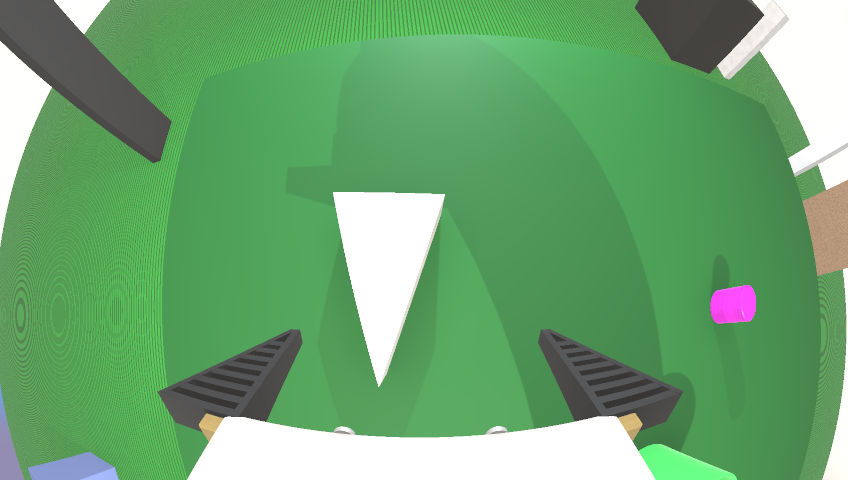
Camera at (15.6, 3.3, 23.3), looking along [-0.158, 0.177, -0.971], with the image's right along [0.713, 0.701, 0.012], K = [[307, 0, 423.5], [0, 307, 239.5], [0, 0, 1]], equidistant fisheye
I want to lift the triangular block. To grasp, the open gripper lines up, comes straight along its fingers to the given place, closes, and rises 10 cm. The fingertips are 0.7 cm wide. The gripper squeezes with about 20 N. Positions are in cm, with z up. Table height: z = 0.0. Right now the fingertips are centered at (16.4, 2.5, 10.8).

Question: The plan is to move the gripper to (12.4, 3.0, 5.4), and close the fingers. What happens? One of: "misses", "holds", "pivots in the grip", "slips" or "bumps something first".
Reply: misses
